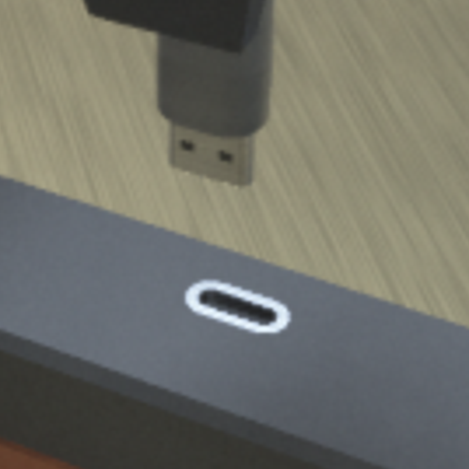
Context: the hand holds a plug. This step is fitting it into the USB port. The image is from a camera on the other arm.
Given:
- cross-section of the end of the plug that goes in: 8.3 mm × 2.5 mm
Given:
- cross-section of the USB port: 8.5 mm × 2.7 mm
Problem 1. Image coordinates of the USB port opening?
(237, 307)
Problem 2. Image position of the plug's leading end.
(211, 171)
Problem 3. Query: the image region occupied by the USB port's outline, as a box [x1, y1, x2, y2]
[197, 289, 277, 325]
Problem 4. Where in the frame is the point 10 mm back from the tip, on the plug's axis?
(213, 84)
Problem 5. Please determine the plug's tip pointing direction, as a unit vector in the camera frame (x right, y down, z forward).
[0.06, 0.77, 0.63]
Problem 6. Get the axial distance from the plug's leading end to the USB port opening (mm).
22.5 mm
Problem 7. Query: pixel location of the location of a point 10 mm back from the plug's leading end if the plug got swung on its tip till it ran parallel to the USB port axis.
(213, 84)
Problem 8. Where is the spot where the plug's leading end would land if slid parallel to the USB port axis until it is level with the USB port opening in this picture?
(207, 348)
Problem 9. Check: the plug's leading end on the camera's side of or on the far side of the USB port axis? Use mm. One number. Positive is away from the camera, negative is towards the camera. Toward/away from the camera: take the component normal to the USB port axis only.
-6.0
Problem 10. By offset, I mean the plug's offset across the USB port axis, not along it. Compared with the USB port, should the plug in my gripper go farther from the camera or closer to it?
It should go farther from the camera.
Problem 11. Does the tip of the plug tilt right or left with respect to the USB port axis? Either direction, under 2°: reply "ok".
ok
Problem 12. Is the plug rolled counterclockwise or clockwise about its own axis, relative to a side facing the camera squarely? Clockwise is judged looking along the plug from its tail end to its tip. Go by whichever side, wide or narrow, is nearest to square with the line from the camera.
clockwise
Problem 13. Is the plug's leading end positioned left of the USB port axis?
yes
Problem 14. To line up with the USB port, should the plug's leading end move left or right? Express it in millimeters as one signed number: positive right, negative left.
+2.8
